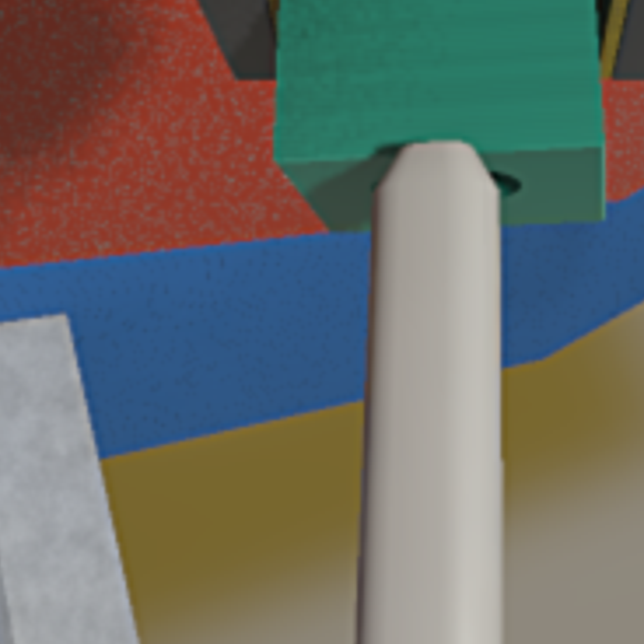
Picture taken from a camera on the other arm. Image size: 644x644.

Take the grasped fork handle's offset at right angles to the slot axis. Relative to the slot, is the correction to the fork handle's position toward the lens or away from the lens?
Away from the lens

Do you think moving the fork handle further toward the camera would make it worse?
Yes

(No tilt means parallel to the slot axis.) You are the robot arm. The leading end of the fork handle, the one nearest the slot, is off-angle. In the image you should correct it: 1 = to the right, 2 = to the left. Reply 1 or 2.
2

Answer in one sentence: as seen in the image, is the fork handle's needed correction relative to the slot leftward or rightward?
Its needed correction is rightward.

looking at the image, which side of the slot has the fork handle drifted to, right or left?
left

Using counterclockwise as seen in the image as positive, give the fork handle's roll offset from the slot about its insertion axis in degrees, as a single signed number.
10

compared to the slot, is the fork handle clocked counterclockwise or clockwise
counterclockwise

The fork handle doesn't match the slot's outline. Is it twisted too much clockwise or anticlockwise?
anticlockwise
